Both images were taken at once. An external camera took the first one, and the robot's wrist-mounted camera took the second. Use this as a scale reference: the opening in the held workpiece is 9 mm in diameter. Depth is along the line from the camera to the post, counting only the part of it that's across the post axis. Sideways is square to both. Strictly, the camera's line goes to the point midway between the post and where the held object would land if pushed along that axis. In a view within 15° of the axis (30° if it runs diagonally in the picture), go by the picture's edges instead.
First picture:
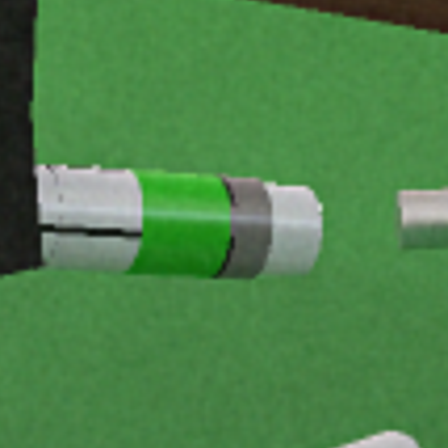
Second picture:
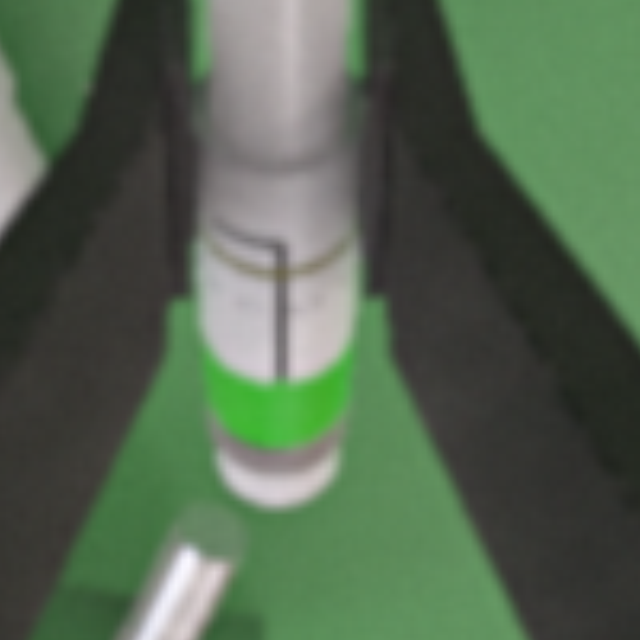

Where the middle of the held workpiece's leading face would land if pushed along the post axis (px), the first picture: (395, 227)
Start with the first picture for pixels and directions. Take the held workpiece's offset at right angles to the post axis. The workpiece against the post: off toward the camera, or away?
away
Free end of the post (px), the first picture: (398, 221)
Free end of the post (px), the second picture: (212, 531)
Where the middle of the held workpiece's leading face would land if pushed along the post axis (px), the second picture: (240, 523)
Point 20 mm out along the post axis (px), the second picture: (268, 423)
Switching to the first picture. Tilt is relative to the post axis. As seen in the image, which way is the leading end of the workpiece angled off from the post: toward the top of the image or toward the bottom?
bottom
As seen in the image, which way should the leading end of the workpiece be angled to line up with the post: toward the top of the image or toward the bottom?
top
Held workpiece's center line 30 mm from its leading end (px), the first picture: (110, 221)
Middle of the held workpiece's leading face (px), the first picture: (302, 232)
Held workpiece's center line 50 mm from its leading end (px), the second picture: (277, 181)
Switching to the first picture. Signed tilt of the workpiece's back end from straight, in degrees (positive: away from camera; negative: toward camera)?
-21°
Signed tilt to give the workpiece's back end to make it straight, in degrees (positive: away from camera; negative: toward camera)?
+21°
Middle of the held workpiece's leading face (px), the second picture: (277, 452)
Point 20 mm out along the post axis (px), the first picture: (259, 228)
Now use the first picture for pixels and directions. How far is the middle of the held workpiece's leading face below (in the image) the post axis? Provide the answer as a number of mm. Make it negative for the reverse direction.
1
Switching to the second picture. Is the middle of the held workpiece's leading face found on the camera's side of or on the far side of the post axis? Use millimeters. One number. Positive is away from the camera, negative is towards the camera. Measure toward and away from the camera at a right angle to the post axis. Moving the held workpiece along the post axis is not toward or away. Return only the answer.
3
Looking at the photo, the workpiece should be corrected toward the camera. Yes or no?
Yes
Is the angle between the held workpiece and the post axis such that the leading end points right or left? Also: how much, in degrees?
Right, 12°
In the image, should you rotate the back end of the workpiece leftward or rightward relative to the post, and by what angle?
Rightward, 12°
